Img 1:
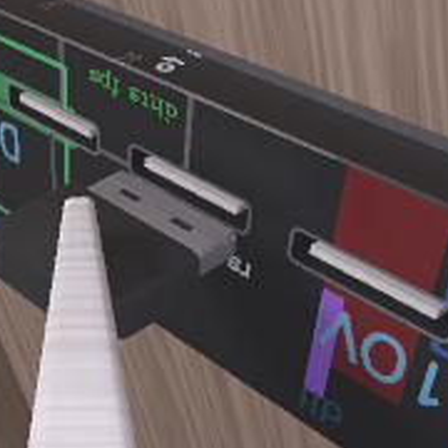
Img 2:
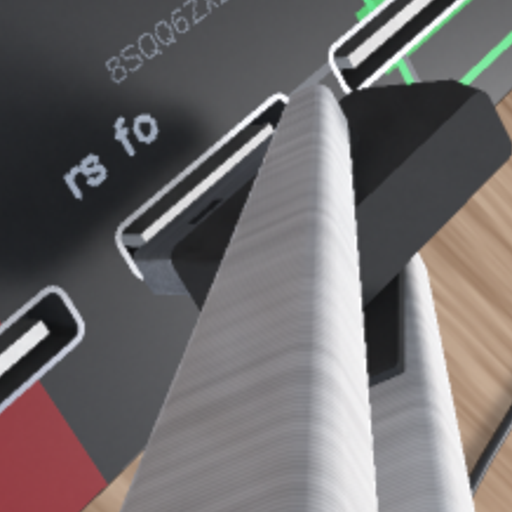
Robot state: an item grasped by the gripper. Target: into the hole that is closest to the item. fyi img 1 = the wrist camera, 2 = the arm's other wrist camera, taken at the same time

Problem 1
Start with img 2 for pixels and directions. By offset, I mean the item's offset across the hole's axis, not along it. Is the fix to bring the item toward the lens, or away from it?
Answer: Away from the lens, 3.3 mm.
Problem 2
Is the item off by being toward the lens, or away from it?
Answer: Toward the lens, 3.3 mm.
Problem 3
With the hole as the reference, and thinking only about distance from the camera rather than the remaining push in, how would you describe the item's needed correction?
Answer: Further from the camera
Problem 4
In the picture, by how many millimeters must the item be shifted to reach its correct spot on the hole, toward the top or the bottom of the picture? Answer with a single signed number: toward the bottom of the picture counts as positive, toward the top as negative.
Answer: -2.1 mm
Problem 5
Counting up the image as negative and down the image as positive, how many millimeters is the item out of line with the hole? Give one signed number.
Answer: +2.1 mm
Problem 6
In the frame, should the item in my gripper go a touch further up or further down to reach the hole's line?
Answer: up
